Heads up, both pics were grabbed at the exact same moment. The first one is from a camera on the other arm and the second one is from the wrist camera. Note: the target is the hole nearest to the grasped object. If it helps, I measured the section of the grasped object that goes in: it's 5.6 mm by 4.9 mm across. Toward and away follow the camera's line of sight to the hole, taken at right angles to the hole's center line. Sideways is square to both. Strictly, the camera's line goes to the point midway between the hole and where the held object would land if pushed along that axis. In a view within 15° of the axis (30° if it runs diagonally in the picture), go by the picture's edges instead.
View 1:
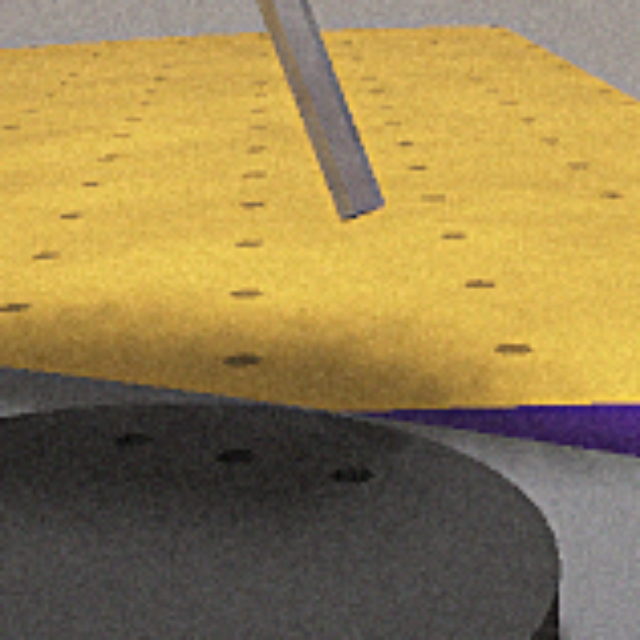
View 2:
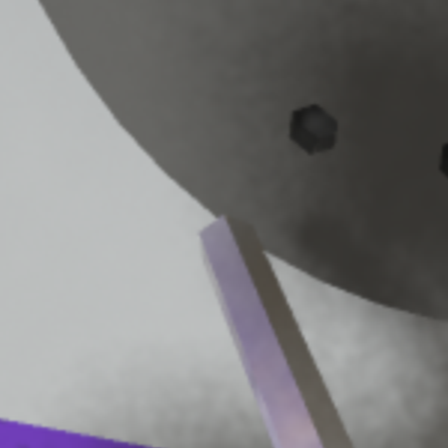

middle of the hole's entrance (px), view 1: [352, 475]
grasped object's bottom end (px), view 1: [363, 214]
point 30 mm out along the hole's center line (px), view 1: [345, 236]
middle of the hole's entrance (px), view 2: [313, 129]
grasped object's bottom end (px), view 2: [227, 241]
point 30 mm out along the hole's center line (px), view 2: [259, 233]
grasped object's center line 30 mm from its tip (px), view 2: [301, 419]
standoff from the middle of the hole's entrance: 0.0327 m
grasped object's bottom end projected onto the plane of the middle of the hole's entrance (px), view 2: [291, 126]
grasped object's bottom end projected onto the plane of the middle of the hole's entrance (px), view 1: [370, 478]
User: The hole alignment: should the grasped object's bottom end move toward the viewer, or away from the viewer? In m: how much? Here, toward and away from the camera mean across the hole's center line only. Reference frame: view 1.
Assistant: away, 0.0009 m
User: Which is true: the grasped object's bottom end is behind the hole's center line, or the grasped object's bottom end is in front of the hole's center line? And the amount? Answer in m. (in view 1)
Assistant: in front, 0.0009 m
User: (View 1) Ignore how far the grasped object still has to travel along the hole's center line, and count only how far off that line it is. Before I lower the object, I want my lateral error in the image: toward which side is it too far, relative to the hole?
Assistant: The right.
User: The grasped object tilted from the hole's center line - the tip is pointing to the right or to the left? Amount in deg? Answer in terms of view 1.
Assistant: right, 19°
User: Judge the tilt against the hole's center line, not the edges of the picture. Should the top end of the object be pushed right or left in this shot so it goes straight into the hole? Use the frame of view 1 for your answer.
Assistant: Right.
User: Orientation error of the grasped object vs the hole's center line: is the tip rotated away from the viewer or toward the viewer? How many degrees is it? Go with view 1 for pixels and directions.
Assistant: toward, 12°
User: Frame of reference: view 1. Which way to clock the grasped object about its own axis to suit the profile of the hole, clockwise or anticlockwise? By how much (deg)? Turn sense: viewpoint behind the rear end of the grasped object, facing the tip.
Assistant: clockwise, 11°
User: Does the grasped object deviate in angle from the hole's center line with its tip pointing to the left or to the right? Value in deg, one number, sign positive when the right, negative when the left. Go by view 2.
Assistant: -22
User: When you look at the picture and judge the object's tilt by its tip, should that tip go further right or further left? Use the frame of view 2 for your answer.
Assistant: The tip should go further right.
